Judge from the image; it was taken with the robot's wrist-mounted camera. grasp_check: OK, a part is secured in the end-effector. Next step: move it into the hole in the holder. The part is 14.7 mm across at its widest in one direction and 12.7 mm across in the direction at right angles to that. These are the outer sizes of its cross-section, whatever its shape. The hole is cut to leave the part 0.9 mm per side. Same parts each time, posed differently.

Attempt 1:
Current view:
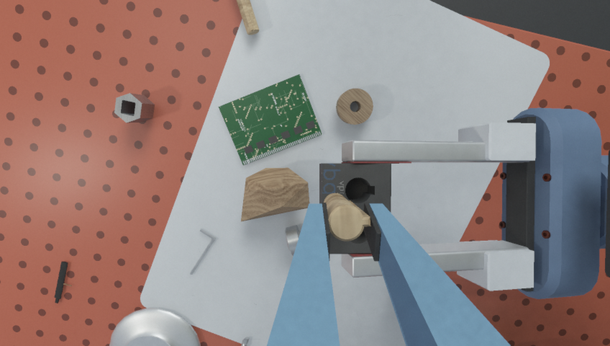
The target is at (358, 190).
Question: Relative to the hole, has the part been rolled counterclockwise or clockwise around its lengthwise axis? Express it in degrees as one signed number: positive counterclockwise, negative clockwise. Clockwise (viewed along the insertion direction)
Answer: 4

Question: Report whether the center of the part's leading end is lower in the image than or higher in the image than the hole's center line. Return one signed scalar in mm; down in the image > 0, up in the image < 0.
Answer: 7

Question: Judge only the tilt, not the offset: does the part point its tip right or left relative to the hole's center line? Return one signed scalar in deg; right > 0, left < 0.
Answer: 2

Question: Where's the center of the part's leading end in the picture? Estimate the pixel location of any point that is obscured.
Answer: (335, 204)

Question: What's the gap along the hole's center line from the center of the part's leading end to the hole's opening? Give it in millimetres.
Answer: Hard to tell from nearly end-on: probably 0 to 13 mm. A side view would help.

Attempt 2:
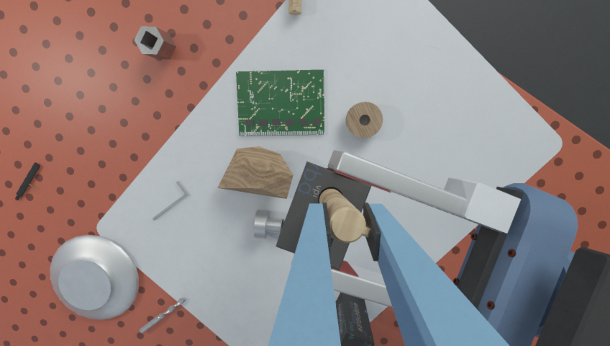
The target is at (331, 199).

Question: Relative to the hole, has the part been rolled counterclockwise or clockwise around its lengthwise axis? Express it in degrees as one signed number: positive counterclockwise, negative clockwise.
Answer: 0

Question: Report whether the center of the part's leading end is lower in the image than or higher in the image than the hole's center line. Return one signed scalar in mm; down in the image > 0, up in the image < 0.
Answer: 0

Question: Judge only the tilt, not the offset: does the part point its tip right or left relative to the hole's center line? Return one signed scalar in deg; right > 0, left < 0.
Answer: -1

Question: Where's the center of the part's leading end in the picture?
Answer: (330, 200)

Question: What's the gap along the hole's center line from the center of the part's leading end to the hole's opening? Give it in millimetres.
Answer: Hard to tell from nearly end-on: probably 0 to 13 mm. A side view would help.

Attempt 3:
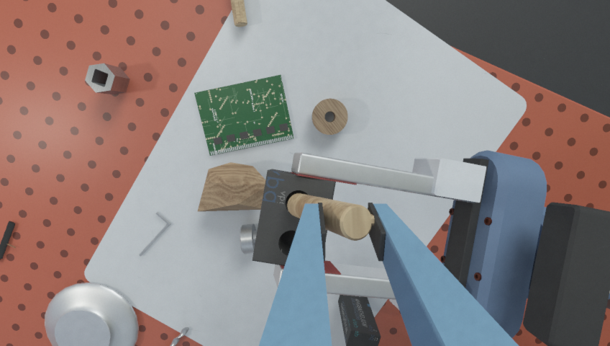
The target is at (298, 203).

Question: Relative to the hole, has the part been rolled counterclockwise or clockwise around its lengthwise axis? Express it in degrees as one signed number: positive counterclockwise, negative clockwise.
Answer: 13

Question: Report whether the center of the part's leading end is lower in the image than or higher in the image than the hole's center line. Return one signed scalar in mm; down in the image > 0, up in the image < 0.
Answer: 1

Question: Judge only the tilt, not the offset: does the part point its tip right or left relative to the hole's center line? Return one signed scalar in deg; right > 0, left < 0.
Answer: -17

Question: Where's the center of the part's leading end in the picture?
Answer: (298, 205)

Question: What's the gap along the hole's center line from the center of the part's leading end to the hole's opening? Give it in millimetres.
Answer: Hard to tell from nearly end-on: probably 0 to 14 mm. A side view would help.

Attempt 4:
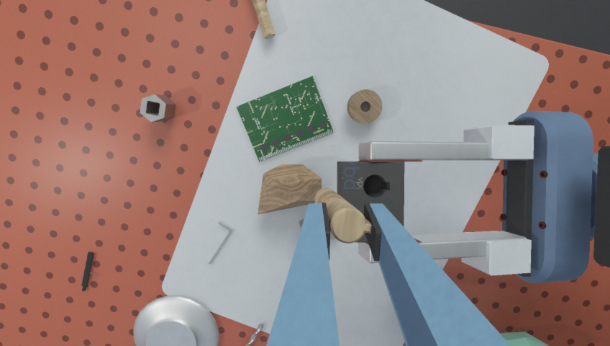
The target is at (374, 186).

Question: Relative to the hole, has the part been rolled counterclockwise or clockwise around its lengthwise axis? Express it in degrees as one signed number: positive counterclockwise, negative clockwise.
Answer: -9

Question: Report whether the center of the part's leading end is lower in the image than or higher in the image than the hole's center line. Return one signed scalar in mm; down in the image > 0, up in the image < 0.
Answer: 5

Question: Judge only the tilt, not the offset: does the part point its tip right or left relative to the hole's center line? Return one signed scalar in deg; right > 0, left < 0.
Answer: -3

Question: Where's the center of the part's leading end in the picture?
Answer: (326, 199)

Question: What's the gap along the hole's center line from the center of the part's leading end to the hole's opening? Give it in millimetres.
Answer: Hard to tell from nearly end-on: probably 15 to 37 mm. A side view would help.

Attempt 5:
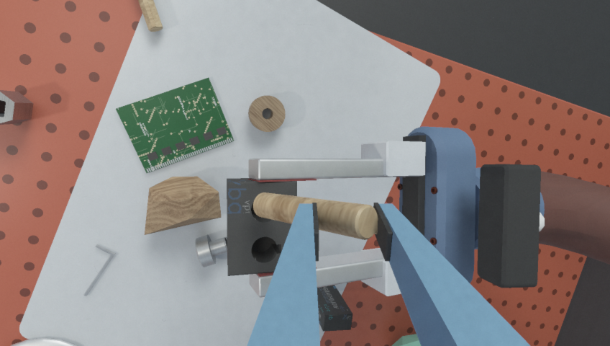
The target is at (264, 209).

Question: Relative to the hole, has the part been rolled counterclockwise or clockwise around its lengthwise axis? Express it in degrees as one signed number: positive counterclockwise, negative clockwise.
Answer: -29

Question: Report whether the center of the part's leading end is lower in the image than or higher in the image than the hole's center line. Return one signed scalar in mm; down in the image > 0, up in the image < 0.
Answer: -4

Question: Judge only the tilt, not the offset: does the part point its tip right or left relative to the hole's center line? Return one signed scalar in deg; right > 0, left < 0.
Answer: -27

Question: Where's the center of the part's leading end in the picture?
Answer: (262, 204)

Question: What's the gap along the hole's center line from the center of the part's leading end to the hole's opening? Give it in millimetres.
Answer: Hard to tell from nearly end-on: probably 2 to 22 mm. A side view would help.
